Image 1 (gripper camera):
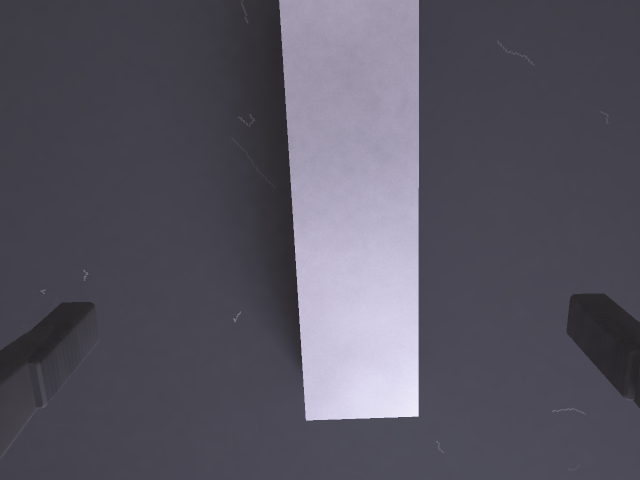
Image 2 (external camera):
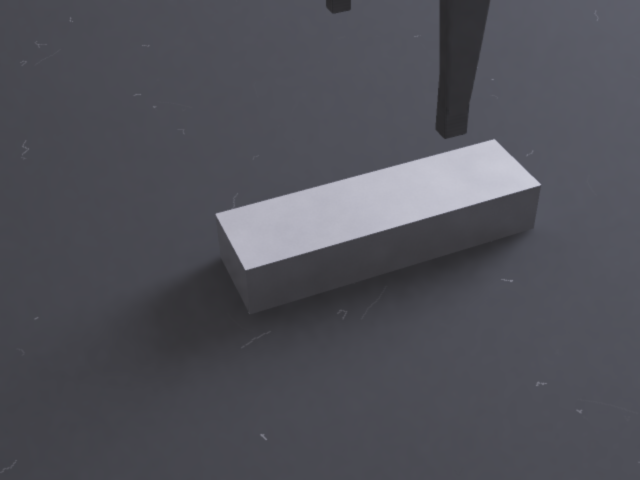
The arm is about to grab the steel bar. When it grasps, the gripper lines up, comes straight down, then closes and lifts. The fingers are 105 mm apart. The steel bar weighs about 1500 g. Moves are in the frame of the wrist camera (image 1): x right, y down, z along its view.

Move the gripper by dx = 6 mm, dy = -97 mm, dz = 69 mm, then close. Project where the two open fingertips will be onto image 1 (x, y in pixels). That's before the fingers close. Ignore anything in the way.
[191, 11] and [497, 4]

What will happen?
It swings in the fingers, since they grip too far from its center of mass.

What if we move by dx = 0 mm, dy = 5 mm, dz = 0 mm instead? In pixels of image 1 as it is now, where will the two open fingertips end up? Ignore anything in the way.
[98, 342] and [567, 335]

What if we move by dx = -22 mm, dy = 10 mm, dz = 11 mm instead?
[24, 354] and [456, 348]

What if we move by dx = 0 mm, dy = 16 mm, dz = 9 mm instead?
[112, 382] and [549, 376]
